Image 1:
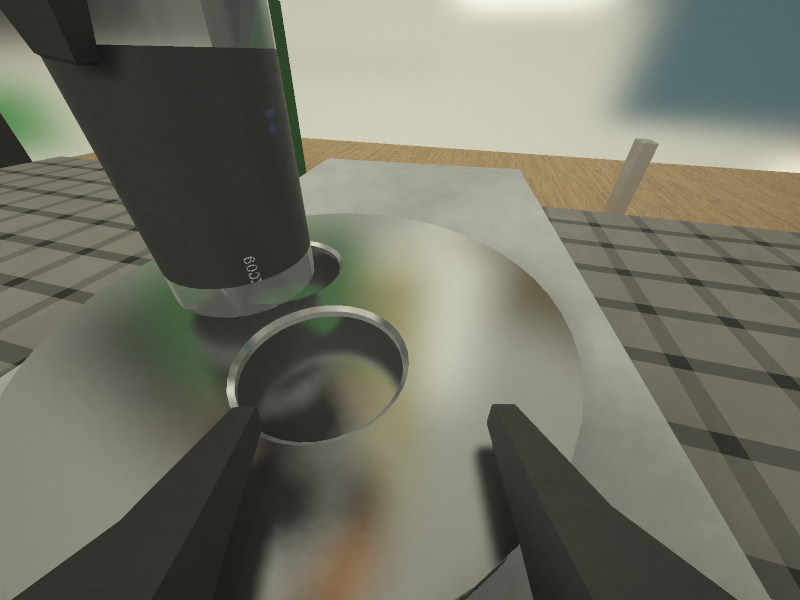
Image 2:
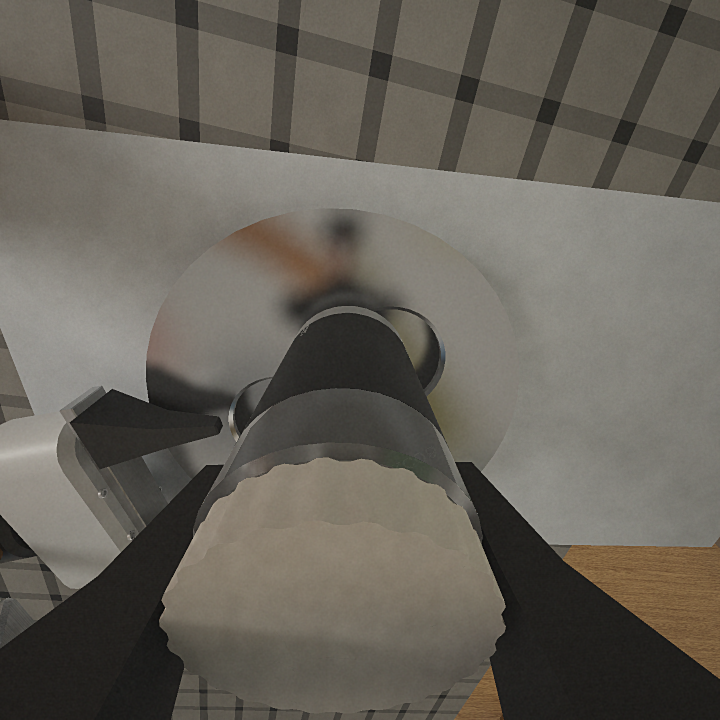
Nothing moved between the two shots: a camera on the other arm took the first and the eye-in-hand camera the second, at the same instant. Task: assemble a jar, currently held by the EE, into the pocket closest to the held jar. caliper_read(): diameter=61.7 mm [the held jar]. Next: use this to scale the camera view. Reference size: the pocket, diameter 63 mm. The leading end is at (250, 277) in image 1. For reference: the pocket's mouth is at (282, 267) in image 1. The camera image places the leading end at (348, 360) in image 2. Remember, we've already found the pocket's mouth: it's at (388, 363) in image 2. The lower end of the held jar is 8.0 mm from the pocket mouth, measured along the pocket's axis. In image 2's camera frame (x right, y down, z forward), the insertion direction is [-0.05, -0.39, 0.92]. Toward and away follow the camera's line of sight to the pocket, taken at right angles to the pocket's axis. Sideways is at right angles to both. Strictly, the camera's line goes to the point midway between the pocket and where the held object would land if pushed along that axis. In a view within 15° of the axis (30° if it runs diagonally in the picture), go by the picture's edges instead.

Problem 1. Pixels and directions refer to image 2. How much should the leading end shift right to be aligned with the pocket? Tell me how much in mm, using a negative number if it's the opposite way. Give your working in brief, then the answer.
Leading end at (348, 360), pocket at (388, 363)
Gap along the axis ≈ 8.0 mm
Pushed straight in, it lands at (348, 355)
Its miss has a component of 37.7 px left
Scale that way ≈ 1.74 px/mm
Offset = 37.7 / 1.74 = 21.7 mm
So: 21.7
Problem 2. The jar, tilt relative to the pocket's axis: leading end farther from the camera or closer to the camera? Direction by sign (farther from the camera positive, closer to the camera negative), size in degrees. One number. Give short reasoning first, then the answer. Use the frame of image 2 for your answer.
Leading end at (348, 360)
50 mm back along its center line: (346, 412)
If it were straight, that would be at (350, 411)
The difference has a component of 0.1 px farther from the camera
At about 2.19 px/mm, that's 0.1 / 2.19 = 0.0 mm
Its tail end leans asin(0.0 / 50) = 0° that way
So: 0
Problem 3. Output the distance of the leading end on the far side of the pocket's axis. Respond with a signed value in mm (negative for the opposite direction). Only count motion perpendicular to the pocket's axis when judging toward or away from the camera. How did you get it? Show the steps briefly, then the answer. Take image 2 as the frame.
Image 2: leading end at (348, 360), pocket at (388, 363)
Image 1: leading end at (250, 277), pocket at (282, 267)
Let g be the gap along the axis, d the offset away from image 2's camera, and s the offset to the right in image 2
s ≈ -21.7 mm
In image 2 it looks -8.4 mm out along the axis: 0.43 g + 0.89 d + 0.13 s = -8.4
In image 1 it looks -1.9 mm out along the axis: 0.87 g - 0.14 d + 0.47 s = -1.9
Solving: g = 7.9 mm, d = -10.1 mm
So: -10.1
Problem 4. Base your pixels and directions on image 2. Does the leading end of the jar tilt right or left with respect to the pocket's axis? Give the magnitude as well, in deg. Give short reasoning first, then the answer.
Leading end at (348, 360)
50 mm back along its center line: (346, 412)
If it were straight, that would be at (350, 411)
The difference has a component of 4.3 px left
At about 2.56 px/mm, that's 4.3 / 2.56 = 1.7 mm
Its tail end leans asin(1.7 / 50) = 2° that way, so its leading end points right
So: right, 2°
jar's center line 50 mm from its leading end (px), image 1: (213, 169)
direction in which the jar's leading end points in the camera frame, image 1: [-0.02, 0.78, 0.63]
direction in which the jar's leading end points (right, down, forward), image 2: [-0.01, -0.40, 0.92]
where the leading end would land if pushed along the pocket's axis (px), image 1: (254, 290)
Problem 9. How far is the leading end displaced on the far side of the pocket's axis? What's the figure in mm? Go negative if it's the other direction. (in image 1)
-17.0
